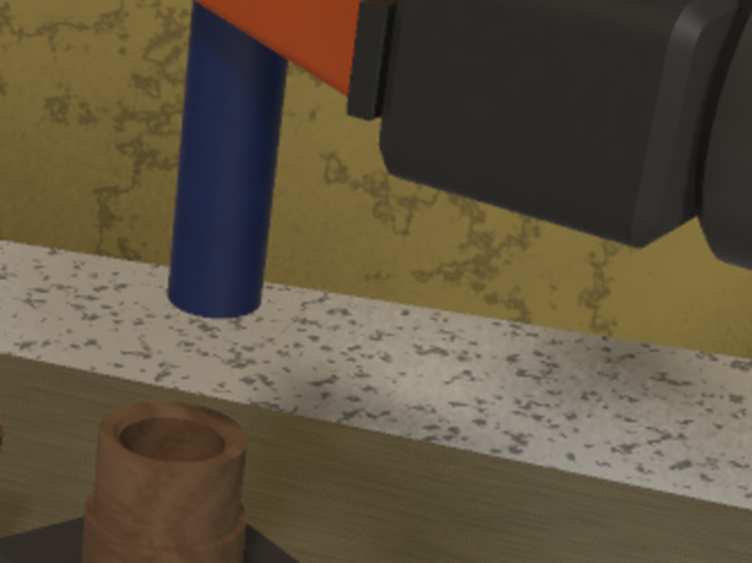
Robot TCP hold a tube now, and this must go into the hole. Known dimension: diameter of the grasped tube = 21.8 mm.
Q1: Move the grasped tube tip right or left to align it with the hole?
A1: left
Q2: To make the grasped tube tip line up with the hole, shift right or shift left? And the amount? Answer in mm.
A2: 6.8 mm left
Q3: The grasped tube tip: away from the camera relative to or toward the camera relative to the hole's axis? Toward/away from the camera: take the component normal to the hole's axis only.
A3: toward
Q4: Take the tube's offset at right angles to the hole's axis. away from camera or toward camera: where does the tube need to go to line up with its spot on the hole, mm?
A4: away from camera, 16.4 mm
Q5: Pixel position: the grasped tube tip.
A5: (214, 297)
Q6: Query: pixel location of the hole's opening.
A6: (172, 434)
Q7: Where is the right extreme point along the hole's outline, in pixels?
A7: (225, 438)
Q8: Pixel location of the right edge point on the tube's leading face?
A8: (261, 301)
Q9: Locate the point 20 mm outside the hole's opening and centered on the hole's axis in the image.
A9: (179, 360)
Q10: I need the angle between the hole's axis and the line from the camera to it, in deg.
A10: 63.5
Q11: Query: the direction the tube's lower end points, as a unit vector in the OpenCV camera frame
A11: [-0.04, 0.83, 0.55]
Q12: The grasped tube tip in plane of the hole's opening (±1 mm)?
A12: no
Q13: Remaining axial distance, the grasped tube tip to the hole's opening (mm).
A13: 44.1 mm
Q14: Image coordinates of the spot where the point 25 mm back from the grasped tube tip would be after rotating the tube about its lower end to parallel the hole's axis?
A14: (224, 194)
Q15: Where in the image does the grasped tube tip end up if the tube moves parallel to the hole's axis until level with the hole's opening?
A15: (197, 467)
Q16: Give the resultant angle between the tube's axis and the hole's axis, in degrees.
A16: 2.8
